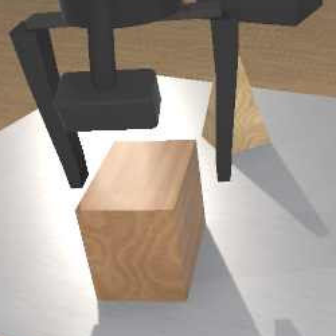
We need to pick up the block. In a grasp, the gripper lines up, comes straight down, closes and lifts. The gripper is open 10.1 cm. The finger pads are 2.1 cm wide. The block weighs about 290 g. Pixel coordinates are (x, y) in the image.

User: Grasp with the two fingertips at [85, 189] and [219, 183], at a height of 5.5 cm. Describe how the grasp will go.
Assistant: It's held firmly, and lifts cleanly.
